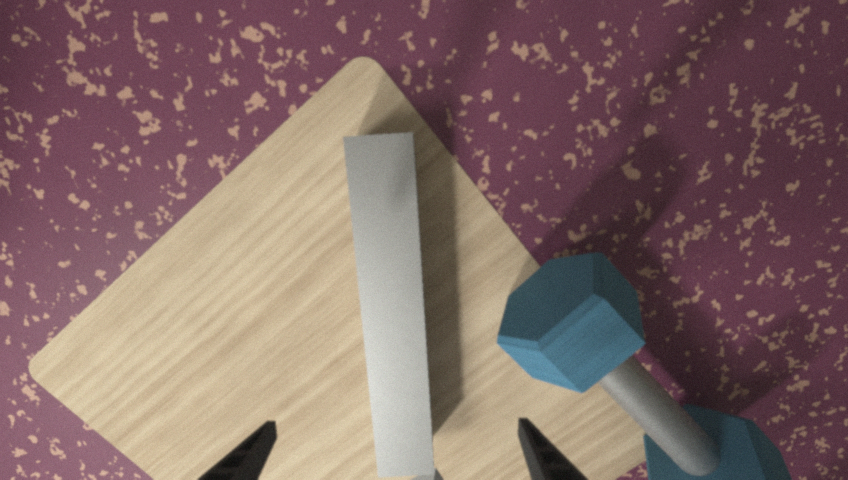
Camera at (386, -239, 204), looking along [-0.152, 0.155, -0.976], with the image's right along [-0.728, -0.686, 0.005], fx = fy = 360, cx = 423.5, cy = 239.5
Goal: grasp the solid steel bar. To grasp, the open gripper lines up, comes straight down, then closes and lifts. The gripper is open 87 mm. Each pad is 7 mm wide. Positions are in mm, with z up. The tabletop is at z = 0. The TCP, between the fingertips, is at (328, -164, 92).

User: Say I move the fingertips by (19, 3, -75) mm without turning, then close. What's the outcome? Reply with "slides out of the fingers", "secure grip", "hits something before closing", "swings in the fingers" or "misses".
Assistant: secure grip

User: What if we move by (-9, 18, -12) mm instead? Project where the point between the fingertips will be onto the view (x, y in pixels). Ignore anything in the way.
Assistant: (386, 446)

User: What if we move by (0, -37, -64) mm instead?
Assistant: (453, 293)

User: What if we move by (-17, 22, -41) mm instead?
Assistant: (398, 416)

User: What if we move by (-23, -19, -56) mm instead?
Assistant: (462, 352)

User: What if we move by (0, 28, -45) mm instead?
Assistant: (364, 398)
